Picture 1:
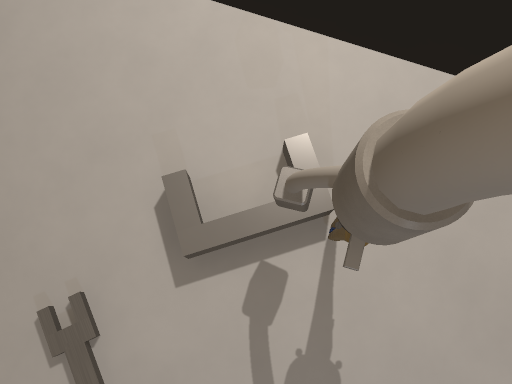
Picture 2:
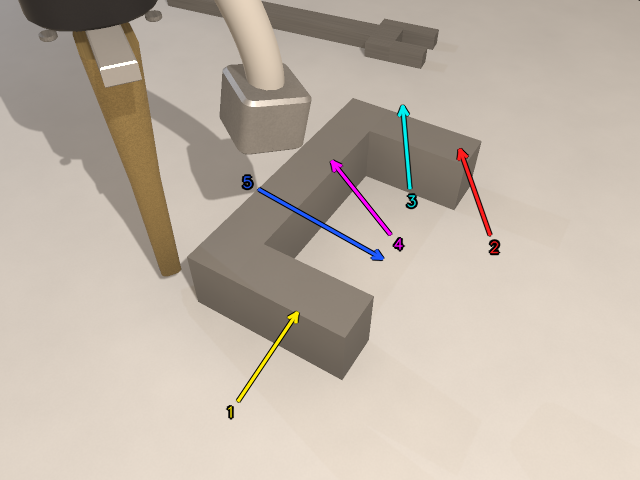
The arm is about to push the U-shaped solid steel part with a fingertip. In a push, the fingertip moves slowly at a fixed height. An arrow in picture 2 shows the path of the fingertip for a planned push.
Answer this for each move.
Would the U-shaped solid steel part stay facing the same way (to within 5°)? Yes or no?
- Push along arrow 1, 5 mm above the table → Yes
